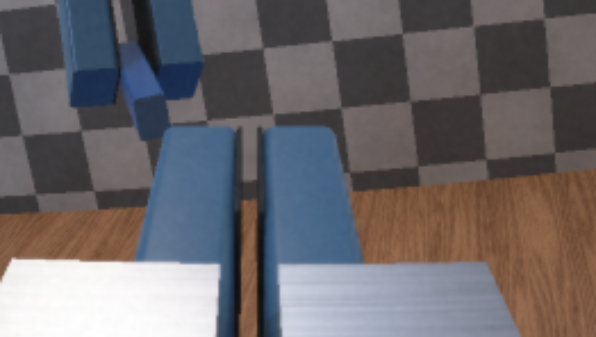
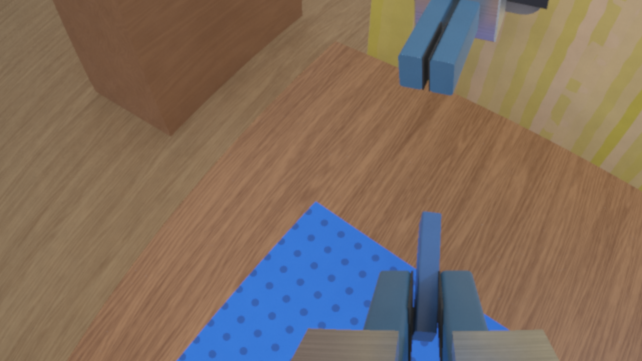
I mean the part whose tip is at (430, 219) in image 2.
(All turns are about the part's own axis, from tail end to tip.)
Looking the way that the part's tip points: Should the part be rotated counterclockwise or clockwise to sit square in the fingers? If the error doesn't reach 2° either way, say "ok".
counterclockwise

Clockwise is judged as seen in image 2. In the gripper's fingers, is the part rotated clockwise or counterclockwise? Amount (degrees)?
9° clockwise

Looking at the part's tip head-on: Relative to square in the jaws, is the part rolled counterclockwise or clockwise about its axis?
counterclockwise
